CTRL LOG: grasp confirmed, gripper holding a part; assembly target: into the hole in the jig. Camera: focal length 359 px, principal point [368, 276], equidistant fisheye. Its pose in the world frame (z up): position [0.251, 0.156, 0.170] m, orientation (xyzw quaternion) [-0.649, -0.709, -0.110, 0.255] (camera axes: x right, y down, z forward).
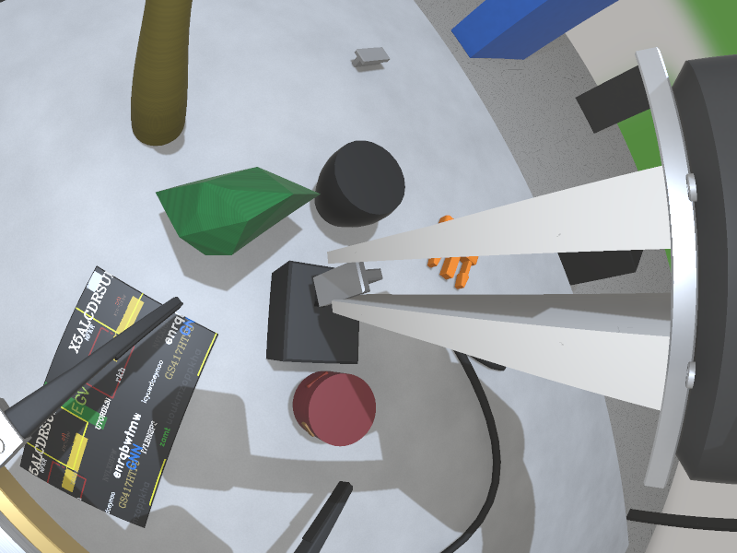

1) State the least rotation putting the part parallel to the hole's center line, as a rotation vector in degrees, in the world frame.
[13, 7, 0]

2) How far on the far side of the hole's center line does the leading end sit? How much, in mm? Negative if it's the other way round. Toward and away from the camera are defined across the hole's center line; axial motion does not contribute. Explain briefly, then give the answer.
Leading end at [326, 291], hole at [328, 293]
Gap along the axis ≈ 6.5 mm
Pushed straight in, it lands at [320, 293]
Its miss has a component of 8.1 px closer to the camera
Scale that way ≈ 2.12 px/mm
Offset = 8.1 / 2.12 = 3.8 mm
So: -3.8

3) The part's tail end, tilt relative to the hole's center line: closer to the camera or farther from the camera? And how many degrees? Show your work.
Leading end at [326, 291]
20 mm back along its center line: [359, 279]
If it were straight, that would be at [348, 283]
The difference has a component of 12.2 px farther from the camera
At about 2.38 px/mm, that's 12.2 / 2.38 = 5.1 mm
Its tail end leans asin(5.1 / 20) = 15° that way, so its leading end points closer to the camera
So: Farther, 15 deg

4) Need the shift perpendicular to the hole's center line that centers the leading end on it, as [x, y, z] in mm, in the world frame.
[-0.6, 3.9, 0.0]

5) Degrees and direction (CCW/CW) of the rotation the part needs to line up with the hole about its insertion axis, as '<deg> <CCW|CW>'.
15 CW

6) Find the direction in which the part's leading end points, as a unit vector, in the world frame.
[0.12, -0.23, -0.97]

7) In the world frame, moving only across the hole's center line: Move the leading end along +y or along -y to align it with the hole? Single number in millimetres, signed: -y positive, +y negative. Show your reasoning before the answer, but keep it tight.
Move down in the image ≈ 1.0 mm, along [0.92, 0.40, 0.00]
Move farther from the camera ≈ 3.8 mm, along [-0.40, 0.92, 0.00]
y: 1.0 × 0.4 + 3.8 × 0.92 = 3.9 mm
So: -3.9

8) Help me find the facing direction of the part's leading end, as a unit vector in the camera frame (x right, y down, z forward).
[-0.69, 0.25, 0.68]

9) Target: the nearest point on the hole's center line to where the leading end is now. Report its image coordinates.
[335, 290]
